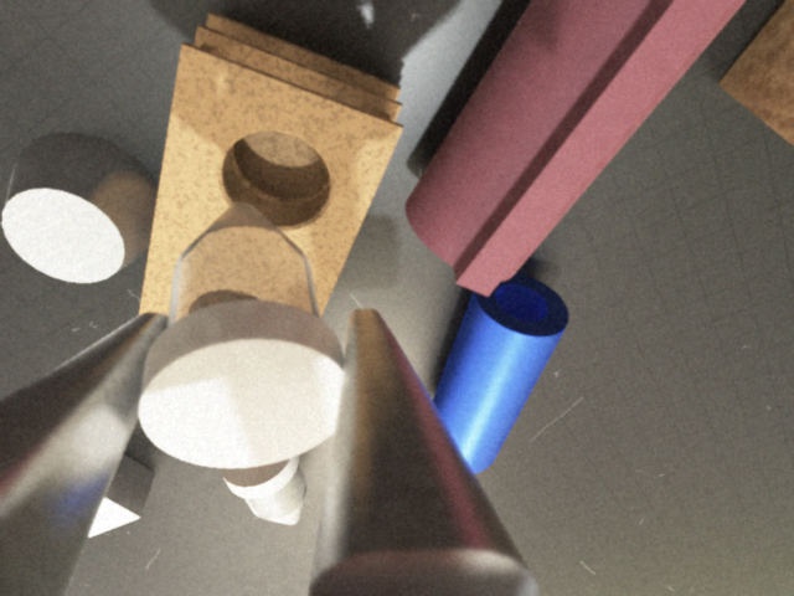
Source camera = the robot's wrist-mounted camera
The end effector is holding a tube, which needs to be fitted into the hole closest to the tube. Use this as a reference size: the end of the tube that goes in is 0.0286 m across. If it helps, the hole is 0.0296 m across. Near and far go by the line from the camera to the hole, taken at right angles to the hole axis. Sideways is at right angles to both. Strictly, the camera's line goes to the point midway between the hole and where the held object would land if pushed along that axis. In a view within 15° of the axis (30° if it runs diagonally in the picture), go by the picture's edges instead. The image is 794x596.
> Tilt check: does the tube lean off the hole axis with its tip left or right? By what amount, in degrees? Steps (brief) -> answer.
Tip at (241, 214)
50 mm back along its center line: (248, 369)
If it were straight, that would be at (187, 367)
The difference has a component of 59.0 px right
At about 5.79 px/mm, that's 59.0 / 5.79 = 10.2 mm
Its tail end leans asin(10.2 / 50) = 12° that way, so its tip points left
So: Left, 12°
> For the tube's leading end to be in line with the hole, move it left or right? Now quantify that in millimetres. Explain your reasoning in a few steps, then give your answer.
Tip at (241, 214), hole at (276, 183)
Gap along the axis ≈ 18.7 mm
Pushed straight in, it lands at (255, 176)
Its miss has a component of 21.9 px left
Scale that way ≈ 3.83 px/mm
Offset = 21.9 / 3.83 = 5.7 mm
So: Right, 5.7 mm
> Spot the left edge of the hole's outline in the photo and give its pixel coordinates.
(222, 163)
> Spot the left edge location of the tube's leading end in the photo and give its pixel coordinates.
(227, 210)
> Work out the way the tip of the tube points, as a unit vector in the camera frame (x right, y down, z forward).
[-0.22, -0.65, 0.72]
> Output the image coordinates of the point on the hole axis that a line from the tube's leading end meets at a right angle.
(265, 221)
